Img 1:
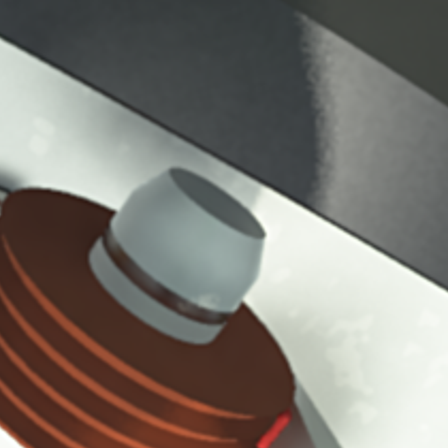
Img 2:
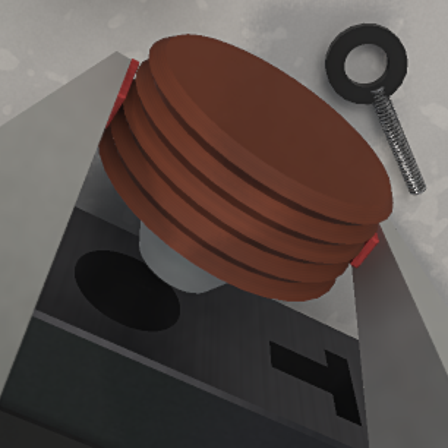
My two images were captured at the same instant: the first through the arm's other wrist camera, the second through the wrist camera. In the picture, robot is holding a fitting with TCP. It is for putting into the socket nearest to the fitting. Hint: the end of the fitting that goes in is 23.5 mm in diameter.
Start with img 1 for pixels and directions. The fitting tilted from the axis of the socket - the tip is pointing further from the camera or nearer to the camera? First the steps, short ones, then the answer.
Tip at (218, 202)
30 mm back along its center line: (112, 350)
If it were straight, that would be at (120, 349)
The difference has a component of 6.2 px nearer to the camera
At about 2.95 px/mm, that's 6.2 / 2.95 = 2.1 mm
Its back end leans asin(2.1 / 30) = 4° that way, so its tip points further from the camera
=> further
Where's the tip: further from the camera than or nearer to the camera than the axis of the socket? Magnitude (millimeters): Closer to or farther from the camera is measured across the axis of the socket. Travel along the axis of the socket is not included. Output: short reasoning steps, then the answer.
Img 1: tip at (218, 202), socket at (288, 161)
Img 2: tip at (177, 260), socket at (128, 288)
Let g be the gap along the axis, d the offset away from img 1's camera, and s the offset to the right in img 1
s ≈ -5.3 mm
In img 1 it looks 11.1 mm out along the axis: 0.97 g - 0.23 d = 11.1
In img 2 it looks 9.6 mm out along the axis: 0.85 g + 0.48 d - 0.23 s = 9.6
Solving: g = 11.0 mm, d = -2.0 mm
=> 2.0 mm nearer
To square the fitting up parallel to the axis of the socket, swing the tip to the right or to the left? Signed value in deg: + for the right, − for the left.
-2
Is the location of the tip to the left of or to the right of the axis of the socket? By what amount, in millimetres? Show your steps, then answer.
Tip at (218, 202), socket at (288, 161)
Gap along the axis ≈ 10.9 mm
Pushed straight in, it lands at (257, 143)
Its miss has a component of 36.0 px to the left
Scale that way ≈ 6.75 px/mm
Offset = 36.0 / 6.75 = 5.3 mm
=> 5.3 mm left
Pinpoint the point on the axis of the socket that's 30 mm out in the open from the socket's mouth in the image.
(185, 313)
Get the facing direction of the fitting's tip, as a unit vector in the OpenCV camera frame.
[0.55, -0.78, -0.30]
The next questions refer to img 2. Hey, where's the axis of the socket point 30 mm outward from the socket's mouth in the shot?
(197, 173)
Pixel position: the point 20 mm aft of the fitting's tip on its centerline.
(229, 188)
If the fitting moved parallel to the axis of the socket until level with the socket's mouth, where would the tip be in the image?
(152, 300)
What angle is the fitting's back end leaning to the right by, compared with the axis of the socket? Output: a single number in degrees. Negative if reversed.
3
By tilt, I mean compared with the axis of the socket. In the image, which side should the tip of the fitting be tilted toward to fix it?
Right
